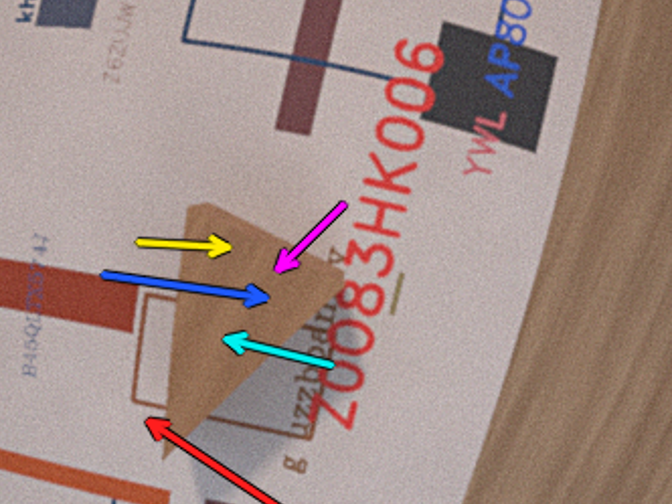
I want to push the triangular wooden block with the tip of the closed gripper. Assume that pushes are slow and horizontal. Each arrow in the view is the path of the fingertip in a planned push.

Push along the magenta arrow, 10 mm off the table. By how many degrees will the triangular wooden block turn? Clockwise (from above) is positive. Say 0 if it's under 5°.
0
